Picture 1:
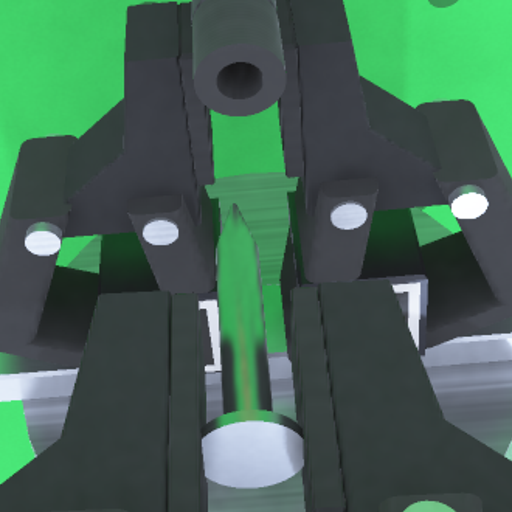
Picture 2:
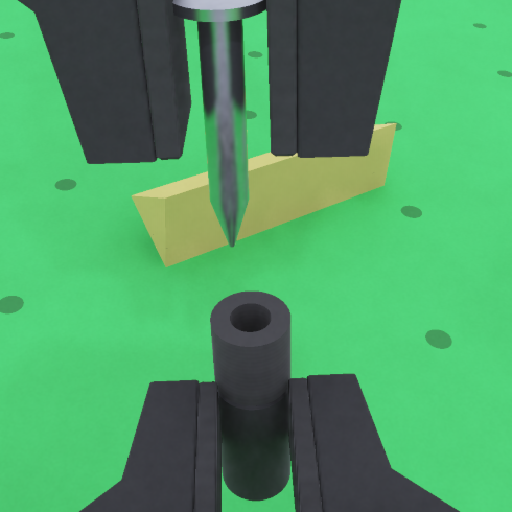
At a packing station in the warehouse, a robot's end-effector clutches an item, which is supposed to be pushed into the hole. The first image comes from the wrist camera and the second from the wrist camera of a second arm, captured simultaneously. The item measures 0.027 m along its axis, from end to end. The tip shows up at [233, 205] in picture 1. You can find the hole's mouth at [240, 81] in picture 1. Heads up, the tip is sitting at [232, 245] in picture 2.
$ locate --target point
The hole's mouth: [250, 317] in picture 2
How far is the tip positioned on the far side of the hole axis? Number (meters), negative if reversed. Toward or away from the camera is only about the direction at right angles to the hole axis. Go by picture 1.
0.0041

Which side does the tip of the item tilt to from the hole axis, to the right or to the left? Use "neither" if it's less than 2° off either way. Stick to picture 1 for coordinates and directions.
neither
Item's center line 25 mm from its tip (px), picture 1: [248, 427]
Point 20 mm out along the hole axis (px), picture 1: [251, 215]
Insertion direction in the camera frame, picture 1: [-0.02, -0.58, 0.81]
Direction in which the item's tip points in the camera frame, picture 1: [-0.02, -0.58, 0.81]
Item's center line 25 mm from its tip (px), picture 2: [220, 20]
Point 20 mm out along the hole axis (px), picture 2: [245, 180]
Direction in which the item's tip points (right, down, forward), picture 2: [0.03, 0.83, 0.56]
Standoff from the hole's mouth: 0.0144 m
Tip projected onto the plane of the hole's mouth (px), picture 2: [237, 342]
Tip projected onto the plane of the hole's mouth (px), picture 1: [227, 111]

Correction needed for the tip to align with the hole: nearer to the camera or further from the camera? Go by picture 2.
Further

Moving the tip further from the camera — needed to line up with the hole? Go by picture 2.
Yes
